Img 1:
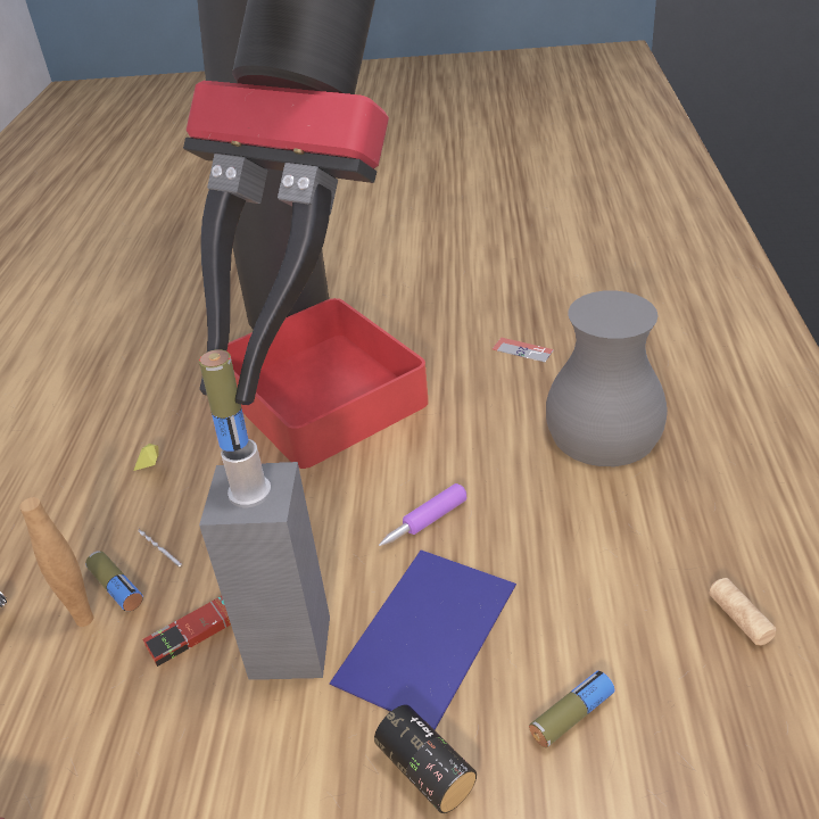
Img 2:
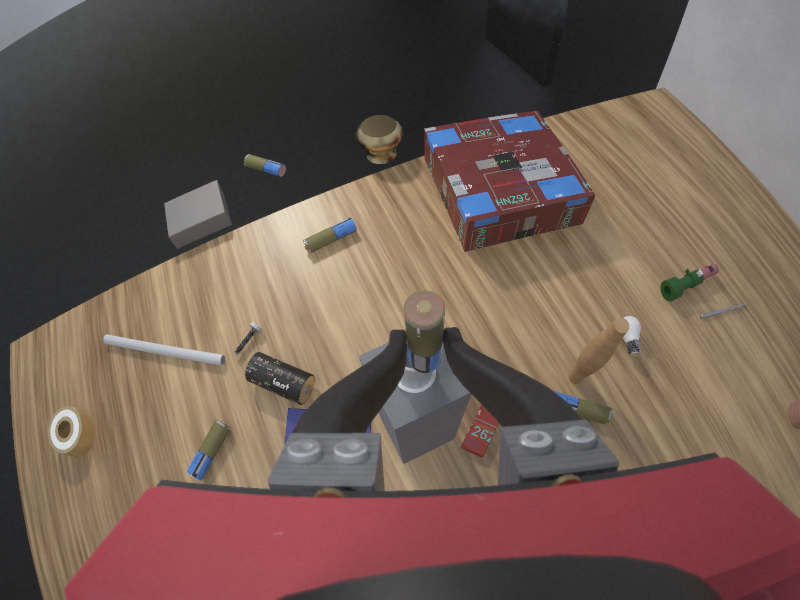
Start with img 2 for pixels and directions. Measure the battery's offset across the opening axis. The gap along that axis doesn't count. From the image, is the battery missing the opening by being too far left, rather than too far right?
No
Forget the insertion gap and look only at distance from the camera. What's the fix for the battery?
Move it away from the camera.
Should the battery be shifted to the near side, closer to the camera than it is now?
No
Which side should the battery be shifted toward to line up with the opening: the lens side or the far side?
the far side
